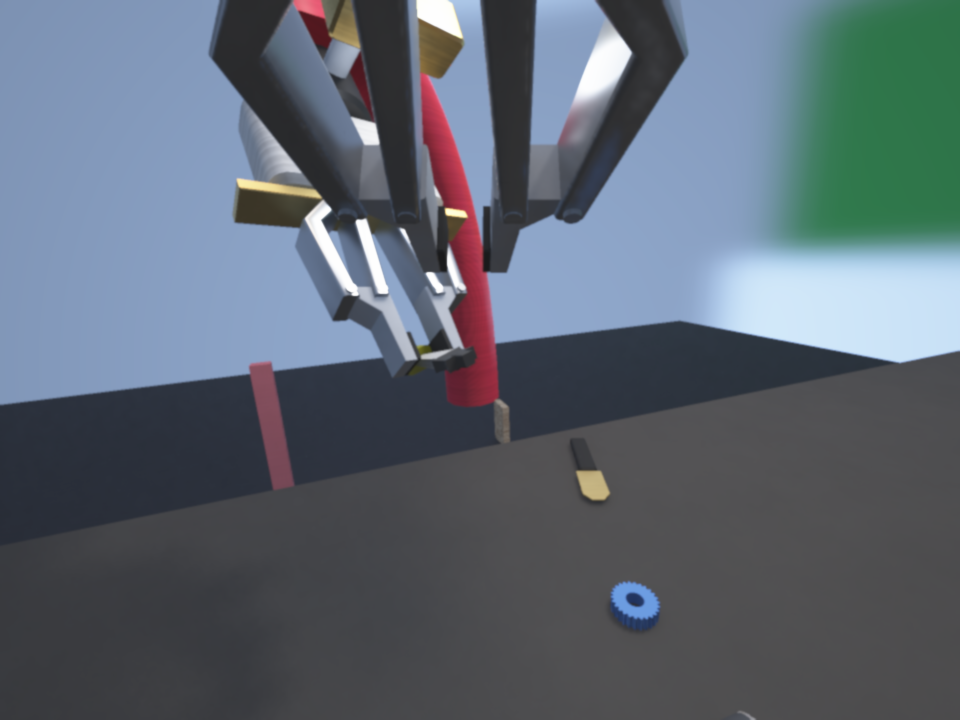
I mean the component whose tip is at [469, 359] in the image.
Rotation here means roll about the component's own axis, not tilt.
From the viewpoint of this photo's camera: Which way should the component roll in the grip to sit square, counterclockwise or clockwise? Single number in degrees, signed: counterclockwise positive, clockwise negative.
-17
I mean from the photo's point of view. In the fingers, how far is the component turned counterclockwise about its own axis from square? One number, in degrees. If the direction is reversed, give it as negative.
+17
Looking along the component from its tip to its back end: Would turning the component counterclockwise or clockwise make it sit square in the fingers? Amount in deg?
17 degrees clockwise
